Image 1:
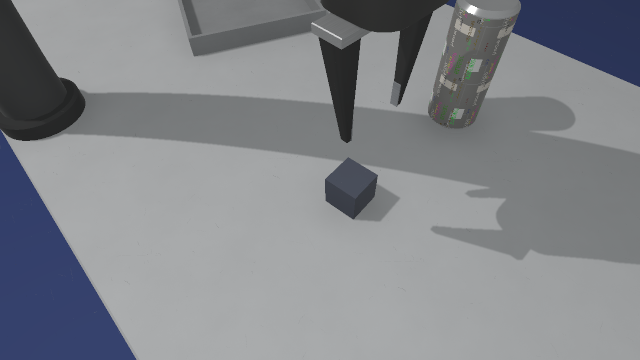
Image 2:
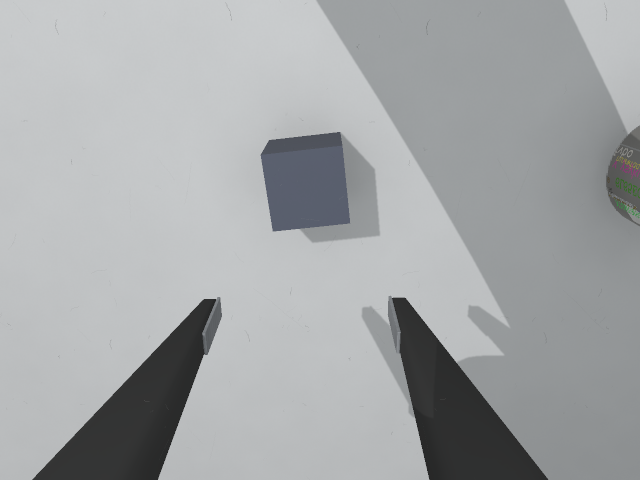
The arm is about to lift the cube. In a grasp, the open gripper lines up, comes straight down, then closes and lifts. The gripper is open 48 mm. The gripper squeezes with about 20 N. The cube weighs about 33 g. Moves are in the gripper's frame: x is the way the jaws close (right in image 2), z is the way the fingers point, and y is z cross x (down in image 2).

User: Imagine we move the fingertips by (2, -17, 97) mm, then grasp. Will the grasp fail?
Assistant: No

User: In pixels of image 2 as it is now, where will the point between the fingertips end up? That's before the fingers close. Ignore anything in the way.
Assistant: (315, 169)

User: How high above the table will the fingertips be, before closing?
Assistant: 12 mm

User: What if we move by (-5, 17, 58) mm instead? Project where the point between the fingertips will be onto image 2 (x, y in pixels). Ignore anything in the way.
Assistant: (299, 275)

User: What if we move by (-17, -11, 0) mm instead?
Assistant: (241, 271)
